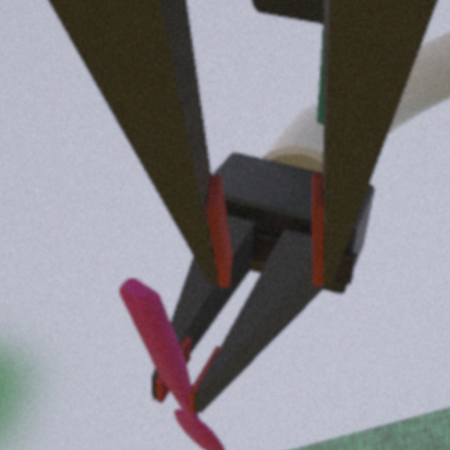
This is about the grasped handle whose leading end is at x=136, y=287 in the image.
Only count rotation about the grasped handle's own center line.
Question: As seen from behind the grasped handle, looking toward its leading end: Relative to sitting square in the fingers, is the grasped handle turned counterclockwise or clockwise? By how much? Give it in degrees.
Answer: 18° counterclockwise

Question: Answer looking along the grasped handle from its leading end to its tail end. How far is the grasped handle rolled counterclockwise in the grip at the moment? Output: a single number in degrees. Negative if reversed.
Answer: -18

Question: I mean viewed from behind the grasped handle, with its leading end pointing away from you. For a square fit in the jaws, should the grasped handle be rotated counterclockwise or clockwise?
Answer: Clockwise

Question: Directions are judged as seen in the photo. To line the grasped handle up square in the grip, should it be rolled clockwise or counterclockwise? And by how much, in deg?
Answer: 18° counterclockwise
